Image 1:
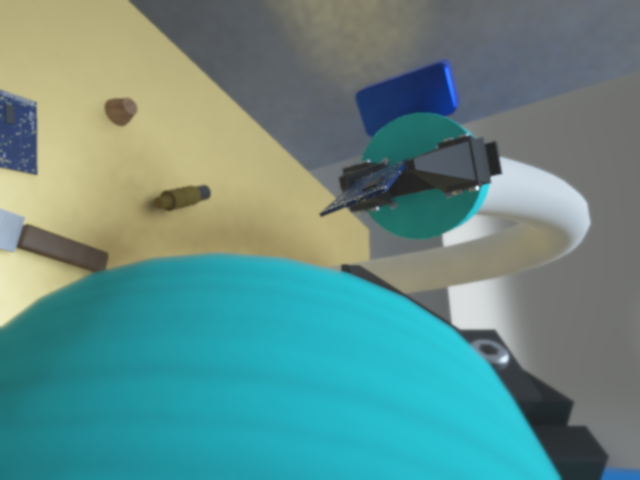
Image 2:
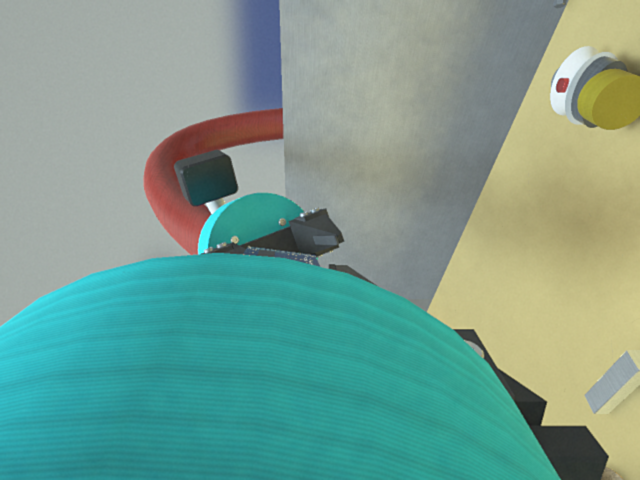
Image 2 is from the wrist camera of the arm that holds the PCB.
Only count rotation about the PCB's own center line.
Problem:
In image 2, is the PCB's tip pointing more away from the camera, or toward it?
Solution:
away

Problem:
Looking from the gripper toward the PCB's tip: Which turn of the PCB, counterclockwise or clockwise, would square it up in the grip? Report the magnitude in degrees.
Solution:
8 deg counterclockwise

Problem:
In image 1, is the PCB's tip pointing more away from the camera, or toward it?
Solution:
toward

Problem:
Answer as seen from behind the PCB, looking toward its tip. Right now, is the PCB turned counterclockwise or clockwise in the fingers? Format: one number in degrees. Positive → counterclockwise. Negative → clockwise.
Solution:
-8
